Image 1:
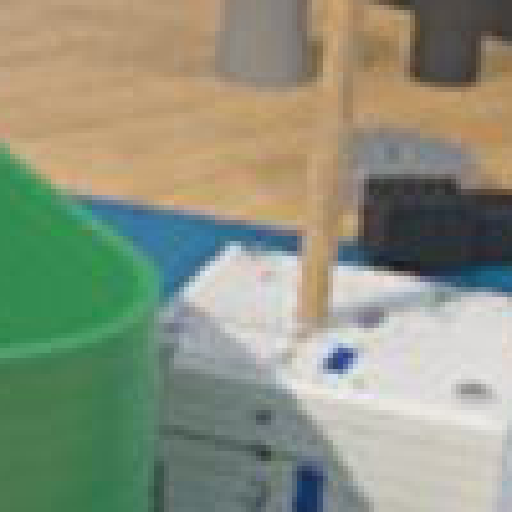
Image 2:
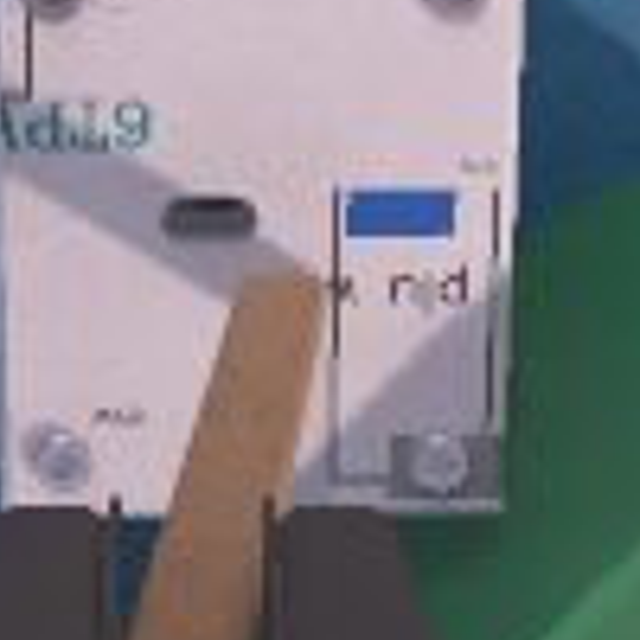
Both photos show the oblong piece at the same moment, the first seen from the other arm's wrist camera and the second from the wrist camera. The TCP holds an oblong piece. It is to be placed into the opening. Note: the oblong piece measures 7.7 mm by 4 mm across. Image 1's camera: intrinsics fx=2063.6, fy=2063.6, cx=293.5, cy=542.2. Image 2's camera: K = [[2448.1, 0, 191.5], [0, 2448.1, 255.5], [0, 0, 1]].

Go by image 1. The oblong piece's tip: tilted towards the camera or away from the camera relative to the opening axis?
Towards
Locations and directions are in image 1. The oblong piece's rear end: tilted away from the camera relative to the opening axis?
Yes
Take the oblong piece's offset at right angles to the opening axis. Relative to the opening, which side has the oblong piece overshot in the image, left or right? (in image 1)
Left
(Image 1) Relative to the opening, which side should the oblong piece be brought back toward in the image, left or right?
Right
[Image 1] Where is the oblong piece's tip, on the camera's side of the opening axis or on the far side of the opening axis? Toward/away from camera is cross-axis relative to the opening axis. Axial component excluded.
Camera's side
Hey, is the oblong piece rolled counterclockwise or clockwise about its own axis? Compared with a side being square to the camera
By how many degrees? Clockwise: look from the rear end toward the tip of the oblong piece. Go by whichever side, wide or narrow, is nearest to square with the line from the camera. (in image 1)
Can't tell exactly from this view: somewhere between 20° clockwise and 21° counterclockwise. I'd look again from closer, or from another side.
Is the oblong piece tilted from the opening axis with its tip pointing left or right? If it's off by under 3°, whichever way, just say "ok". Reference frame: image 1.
ok
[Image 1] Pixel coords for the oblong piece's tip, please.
[311, 320]
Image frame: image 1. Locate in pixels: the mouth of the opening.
[368, 318]
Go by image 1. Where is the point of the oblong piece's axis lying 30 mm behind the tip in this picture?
[337, 91]
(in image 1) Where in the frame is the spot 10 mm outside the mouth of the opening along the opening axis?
[375, 247]
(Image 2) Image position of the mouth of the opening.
[209, 221]
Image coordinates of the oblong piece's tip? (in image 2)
[282, 296]
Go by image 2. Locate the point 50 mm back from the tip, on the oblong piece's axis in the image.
[211, 565]
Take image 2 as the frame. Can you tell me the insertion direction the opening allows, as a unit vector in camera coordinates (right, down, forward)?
[0.00, -0.31, 0.95]
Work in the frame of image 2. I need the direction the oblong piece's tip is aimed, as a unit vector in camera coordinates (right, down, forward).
[0.12, -0.32, 0.94]
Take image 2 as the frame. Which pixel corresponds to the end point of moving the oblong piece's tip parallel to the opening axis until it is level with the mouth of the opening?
[282, 293]
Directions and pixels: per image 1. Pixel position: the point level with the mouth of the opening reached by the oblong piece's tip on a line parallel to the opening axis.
[311, 324]
